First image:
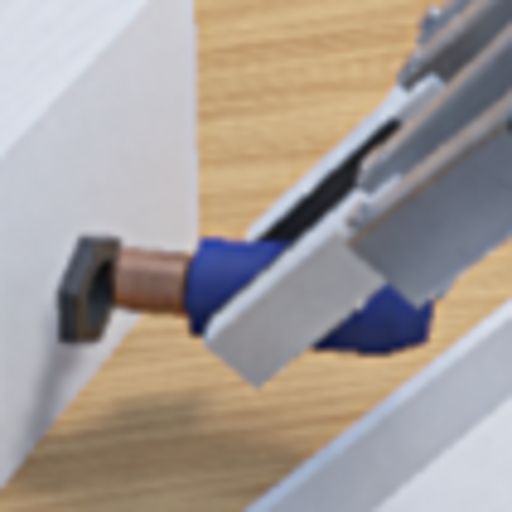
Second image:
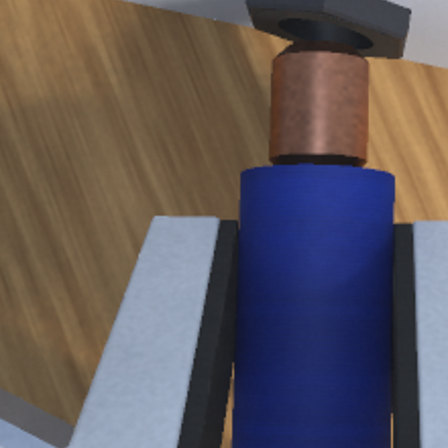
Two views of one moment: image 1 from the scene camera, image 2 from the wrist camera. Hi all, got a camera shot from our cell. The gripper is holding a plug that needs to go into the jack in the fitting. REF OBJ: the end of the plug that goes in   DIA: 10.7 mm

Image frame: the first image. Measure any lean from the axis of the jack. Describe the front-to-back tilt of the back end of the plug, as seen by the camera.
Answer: Leaning away from the camera
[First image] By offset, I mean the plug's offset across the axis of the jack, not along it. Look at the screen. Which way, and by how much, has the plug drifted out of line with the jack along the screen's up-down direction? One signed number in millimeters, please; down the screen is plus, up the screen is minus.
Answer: -2.7 mm
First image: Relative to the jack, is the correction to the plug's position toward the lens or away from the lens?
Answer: Away from the lens
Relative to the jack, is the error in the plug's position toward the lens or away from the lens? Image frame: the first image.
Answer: Toward the lens
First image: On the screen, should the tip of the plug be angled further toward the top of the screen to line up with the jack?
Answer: Yes
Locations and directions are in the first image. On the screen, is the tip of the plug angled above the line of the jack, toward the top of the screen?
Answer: No
